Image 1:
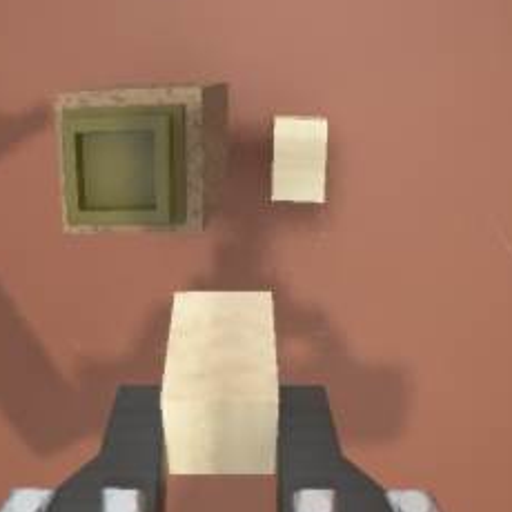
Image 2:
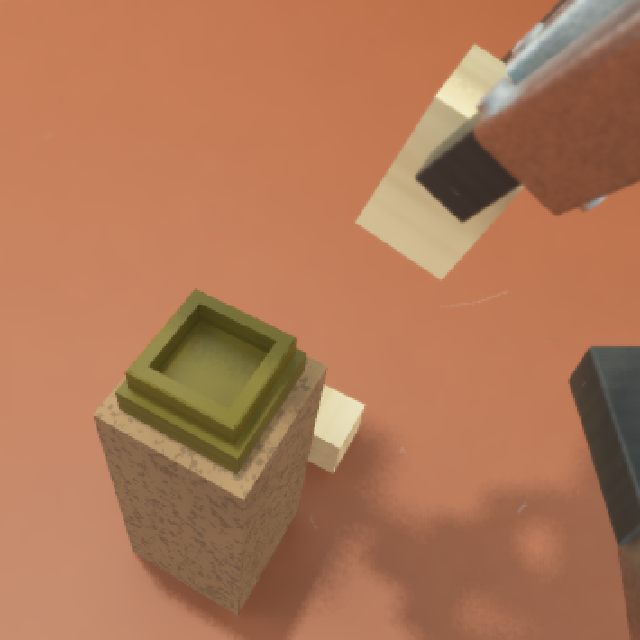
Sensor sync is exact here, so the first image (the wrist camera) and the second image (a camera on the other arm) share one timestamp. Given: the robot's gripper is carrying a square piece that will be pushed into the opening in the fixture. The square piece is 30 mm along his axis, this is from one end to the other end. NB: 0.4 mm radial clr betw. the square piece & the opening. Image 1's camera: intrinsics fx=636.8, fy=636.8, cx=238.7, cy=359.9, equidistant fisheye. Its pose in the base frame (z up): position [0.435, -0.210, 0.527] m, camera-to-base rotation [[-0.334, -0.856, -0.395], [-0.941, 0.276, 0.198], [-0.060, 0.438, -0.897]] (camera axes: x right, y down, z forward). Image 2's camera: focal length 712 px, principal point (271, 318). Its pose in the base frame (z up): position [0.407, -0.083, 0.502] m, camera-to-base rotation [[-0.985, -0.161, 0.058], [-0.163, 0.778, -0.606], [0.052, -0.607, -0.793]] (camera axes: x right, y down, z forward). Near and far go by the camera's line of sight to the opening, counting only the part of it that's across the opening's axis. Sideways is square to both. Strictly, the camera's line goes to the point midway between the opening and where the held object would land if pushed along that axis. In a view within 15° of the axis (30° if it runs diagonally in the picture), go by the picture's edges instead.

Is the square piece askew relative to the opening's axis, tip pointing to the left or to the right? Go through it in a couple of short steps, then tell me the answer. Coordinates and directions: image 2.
Tip at (416, 222)
10 mm back along its center line: (443, 186)
If it were straight, that would be at (428, 181)
The difference has a component of 15.0 px to the right
At about 5.69 px/mm, that's 15.0 / 5.69 = 2.6 mm
Its rear end leans asin(2.6 / 10) = 15° that way, so its tip points to the left
Final answer: Left
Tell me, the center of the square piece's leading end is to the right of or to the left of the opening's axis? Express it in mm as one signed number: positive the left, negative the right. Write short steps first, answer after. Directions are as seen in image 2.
Tip at (416, 222), opening at (213, 353)
Gap along the axis ≈ 29.5 mm
Pushed straight in, it lands at (388, 317)
Its miss has a component of 167.2 px to the right
Scale that way ≈ 4.65 px/mm
Offset = 167.2 / 4.65 = 36.0 mm
Final answer: -36.0
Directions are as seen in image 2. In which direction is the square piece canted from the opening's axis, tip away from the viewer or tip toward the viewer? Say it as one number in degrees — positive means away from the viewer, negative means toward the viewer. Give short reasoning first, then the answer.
Tip at (416, 222)
10 mm back along its center line: (443, 186)
If it were straight, that would be at (428, 181)
The difference has a component of 1.4 px toward the viewer
At about 3.76 px/mm, that's 1.4 / 3.76 = 0.4 mm
Its rear end leans asin(0.4 / 10) = 2° that way, so its tip points away from the viewer
Final answer: 2
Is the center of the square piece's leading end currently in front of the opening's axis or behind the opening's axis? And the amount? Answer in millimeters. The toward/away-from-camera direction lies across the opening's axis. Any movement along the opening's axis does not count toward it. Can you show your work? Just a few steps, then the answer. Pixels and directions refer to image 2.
Image 2: tip at (416, 222), opening at (213, 353)
Image 1: tip at (223, 329), opening at (115, 171)
Let g be the gap along the axis, d the offset away from image 2's camera, and s the offset to the right in image 2
s ≈ 36.0 mm
In image 2 it looks 23.8 mm out along the axis: 0.57 g + 0.8 d - 0.17 s = 23.8
In image 1 it looks -0.7 mm out along the axis: 0.29 g - 0.94 d + 0.18 s = -0.7
Solving: g = 29.1 mm, d = 16.6 mm
Final answer: Behind, 16.6 mm
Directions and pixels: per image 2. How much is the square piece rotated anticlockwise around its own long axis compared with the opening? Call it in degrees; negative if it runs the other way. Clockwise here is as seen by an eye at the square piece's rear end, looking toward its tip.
0
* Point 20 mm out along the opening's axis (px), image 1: (92, 186)
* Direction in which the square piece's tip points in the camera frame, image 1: [0.00, -0.66, 0.75]
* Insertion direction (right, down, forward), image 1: [0.06, -0.44, 0.90]
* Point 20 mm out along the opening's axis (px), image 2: (212, 292)
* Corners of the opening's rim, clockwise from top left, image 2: (199, 303), (276, 341), (228, 409), (147, 366)
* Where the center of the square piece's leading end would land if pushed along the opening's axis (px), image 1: (233, 282)
